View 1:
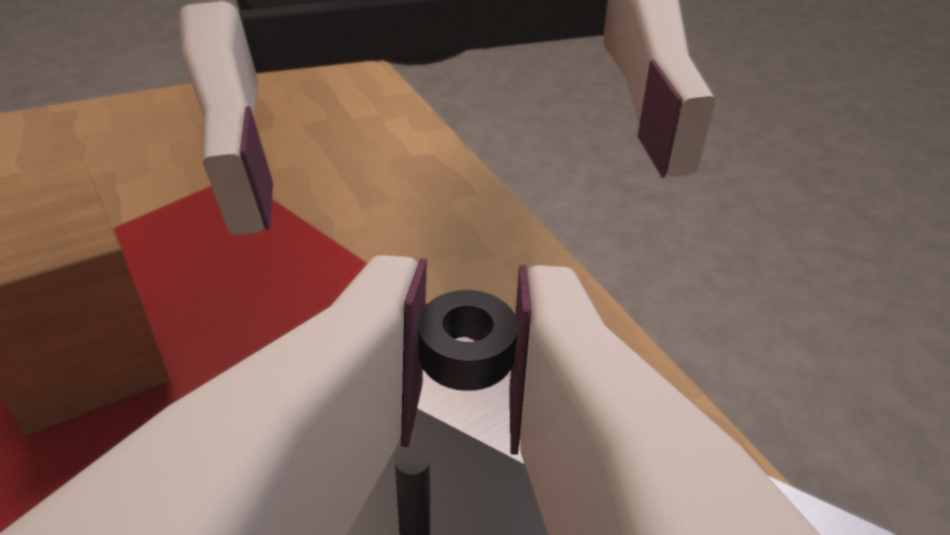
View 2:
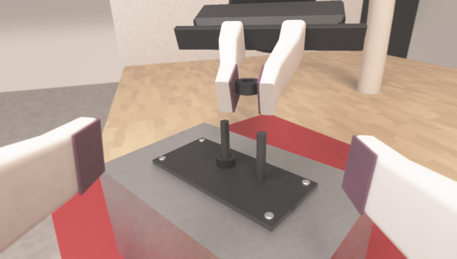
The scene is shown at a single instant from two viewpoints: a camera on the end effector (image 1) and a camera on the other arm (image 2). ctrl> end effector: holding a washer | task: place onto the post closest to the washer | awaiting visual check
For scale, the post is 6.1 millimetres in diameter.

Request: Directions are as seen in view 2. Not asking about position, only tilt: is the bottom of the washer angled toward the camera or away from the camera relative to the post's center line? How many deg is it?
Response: 0°
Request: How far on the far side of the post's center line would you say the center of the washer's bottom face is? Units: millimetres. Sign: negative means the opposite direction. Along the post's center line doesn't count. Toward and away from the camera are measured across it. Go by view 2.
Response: 0.3
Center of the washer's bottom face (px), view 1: [466, 355]
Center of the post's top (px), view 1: [412, 458]
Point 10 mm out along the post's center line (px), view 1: [411, 422]
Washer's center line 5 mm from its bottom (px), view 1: [467, 331]
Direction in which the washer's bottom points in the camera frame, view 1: [-0.04, 0.77, 0.64]
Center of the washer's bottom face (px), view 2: [247, 92]
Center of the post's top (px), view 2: [261, 133]
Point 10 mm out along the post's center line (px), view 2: [262, 117]
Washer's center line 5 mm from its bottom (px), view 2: [247, 83]
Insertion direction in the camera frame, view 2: [0.03, 0.92, 0.40]
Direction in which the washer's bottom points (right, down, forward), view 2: [0.03, 0.92, 0.40]
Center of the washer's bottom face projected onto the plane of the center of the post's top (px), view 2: [247, 132]
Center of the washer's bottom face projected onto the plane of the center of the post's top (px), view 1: [462, 456]
